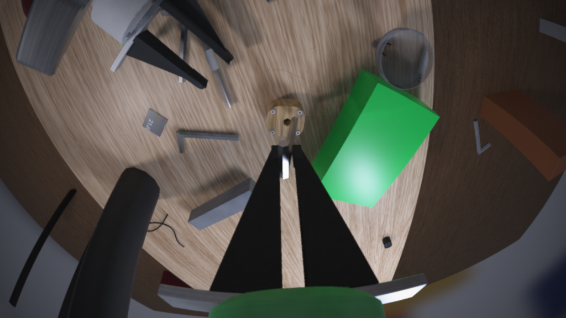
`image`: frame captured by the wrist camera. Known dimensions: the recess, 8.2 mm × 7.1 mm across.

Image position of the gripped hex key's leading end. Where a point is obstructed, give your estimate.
(294, 119)
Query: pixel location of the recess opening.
(287, 122)
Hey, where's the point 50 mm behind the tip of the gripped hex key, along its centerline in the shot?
(288, 152)
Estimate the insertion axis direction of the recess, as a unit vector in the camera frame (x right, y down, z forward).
[-0.02, -0.59, 0.80]
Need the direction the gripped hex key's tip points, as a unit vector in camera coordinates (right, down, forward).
[0.15, -0.64, 0.75]
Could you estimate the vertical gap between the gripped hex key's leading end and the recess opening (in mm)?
6 mm
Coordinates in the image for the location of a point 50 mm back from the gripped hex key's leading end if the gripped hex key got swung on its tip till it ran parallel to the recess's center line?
(299, 149)
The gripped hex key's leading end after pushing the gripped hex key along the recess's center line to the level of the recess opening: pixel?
(294, 116)
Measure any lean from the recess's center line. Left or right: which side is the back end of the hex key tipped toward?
Left
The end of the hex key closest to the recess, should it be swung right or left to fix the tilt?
It should be swung left.
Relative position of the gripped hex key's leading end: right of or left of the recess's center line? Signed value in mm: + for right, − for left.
+8
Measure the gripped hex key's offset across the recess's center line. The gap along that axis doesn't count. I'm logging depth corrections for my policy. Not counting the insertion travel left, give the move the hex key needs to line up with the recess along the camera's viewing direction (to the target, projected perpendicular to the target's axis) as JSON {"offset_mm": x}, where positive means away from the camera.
{"offset_mm": 5}
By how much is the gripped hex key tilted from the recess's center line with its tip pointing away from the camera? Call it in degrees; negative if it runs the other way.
-2.7
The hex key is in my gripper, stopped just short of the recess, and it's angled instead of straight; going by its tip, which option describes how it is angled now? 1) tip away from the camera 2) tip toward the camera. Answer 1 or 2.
2
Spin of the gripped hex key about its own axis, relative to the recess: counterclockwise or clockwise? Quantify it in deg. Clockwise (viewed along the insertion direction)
Unclear from this view: somewhere between 22.0 deg clockwise and 13.0 deg counterclockwise. A closer look or another angle would help.
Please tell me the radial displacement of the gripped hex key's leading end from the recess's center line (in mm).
9 mm
